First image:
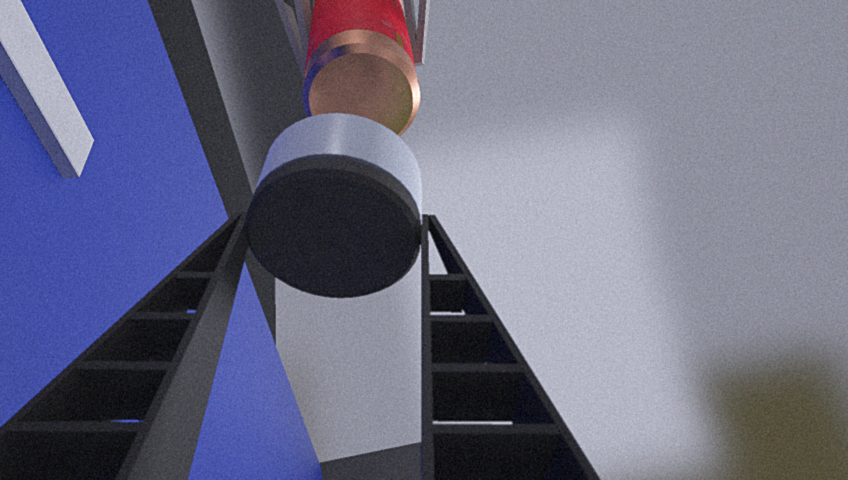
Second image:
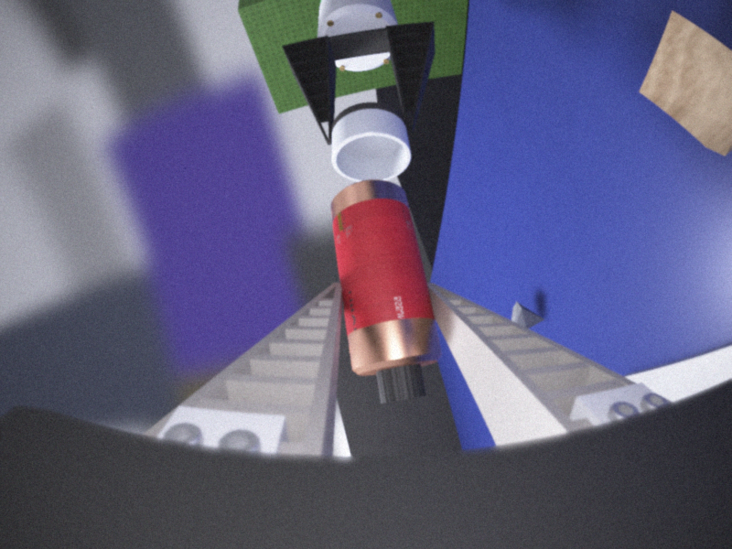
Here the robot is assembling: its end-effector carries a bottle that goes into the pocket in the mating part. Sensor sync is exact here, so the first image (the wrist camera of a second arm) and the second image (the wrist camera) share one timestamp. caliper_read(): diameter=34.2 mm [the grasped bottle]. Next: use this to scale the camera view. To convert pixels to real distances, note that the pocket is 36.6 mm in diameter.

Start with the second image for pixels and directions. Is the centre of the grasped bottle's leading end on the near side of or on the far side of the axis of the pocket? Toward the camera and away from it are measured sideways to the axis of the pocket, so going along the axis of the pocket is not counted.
near side
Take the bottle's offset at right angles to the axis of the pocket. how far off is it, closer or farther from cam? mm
closer, 7 mm
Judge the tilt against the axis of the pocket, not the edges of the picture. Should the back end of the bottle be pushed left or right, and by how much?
Left, 6°
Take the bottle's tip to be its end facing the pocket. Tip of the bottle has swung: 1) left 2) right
1
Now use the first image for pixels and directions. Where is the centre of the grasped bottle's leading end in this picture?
x=361, y=102
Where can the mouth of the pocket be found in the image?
x=343, y=181
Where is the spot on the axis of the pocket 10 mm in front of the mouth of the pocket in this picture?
x=347, y=159
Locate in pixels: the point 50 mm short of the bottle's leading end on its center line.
x=359, y=34
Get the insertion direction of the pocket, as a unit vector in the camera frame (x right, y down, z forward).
[0.00, 0.68, -0.74]
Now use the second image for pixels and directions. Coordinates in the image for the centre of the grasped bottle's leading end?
x=367, y=199
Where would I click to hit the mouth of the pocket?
x=371, y=160
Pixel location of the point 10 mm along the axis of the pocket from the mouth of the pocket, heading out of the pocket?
x=373, y=175
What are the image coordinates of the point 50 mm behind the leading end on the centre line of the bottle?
x=387, y=305
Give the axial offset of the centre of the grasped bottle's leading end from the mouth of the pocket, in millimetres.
29 mm
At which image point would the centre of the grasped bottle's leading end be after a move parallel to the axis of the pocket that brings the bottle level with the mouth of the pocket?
x=364, y=152
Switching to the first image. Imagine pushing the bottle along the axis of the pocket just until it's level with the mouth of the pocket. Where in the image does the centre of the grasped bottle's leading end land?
x=353, y=159
